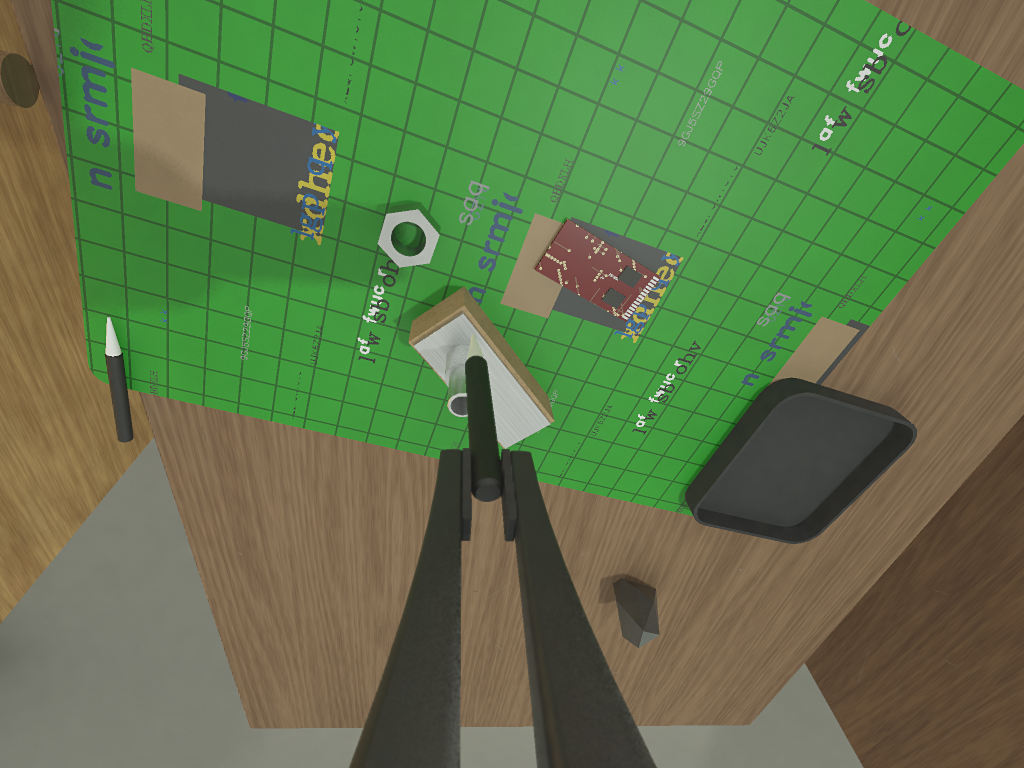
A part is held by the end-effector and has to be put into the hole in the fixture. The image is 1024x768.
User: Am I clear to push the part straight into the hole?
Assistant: Not yet. Shift the part 4.8 mm to the left and 40.5 mm further from the camera. Then guide it straight in.
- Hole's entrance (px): (462, 405)
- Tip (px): (473, 336)
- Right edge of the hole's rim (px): (474, 405)
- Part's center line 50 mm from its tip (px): (480, 411)
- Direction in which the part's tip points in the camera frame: [-0.08, -0.53, 0.84]
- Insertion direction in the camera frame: [-0.06, -0.55, 0.83]
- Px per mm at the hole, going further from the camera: 1.8
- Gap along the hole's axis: 10.4 mm
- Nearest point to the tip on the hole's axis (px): (462, 420)
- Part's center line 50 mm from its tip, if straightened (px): (475, 414)
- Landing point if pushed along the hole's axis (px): (473, 323)
